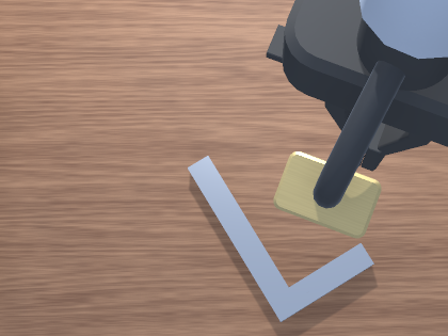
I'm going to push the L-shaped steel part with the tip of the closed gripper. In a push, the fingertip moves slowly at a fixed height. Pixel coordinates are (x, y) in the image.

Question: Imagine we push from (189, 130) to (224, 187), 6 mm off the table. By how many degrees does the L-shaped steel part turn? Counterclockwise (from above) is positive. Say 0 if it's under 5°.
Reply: 0
